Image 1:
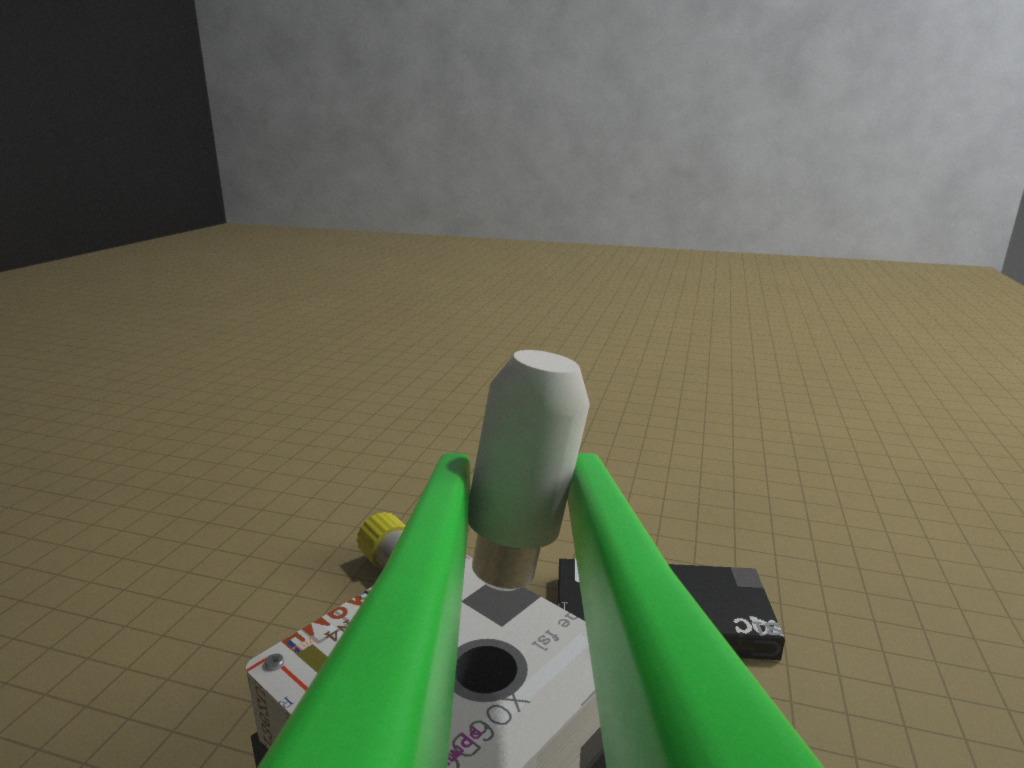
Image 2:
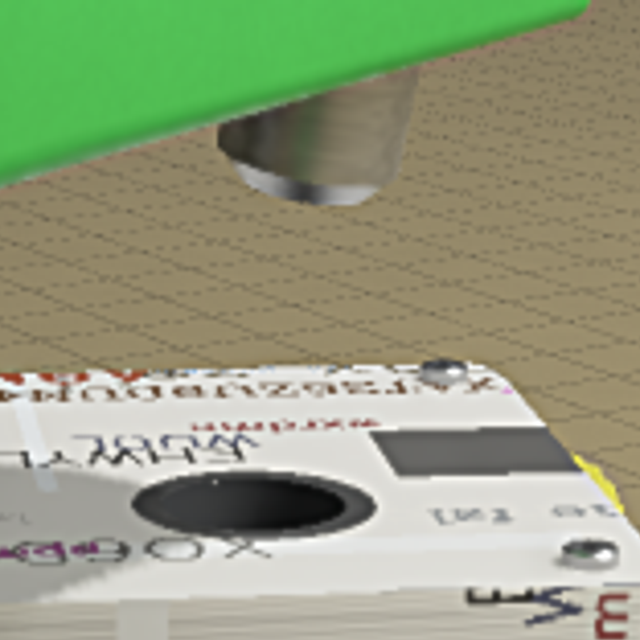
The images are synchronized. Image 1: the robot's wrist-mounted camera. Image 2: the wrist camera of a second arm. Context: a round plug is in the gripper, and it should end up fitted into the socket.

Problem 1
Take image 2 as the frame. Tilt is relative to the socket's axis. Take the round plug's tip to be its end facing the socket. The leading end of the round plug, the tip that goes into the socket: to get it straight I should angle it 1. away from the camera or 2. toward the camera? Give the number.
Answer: 2

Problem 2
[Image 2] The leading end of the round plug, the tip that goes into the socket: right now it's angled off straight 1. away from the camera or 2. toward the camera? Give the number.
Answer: 1

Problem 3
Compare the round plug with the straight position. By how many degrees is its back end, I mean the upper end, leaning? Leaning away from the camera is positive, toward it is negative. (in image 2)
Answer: -4°

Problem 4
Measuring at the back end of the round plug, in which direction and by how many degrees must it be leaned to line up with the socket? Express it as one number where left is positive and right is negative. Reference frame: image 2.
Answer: +9°

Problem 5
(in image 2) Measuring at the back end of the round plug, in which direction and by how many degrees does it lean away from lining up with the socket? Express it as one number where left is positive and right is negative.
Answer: -9°

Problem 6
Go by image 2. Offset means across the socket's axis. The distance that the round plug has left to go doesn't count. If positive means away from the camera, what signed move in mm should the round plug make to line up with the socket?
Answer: +2 mm

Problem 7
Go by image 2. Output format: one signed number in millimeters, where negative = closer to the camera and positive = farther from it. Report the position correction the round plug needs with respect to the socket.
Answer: 2

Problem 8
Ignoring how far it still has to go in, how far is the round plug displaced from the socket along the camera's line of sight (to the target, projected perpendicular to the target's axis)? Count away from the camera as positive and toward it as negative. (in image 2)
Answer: -2 mm

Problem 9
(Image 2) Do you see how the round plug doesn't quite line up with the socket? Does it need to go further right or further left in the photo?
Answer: It needs to go further left.
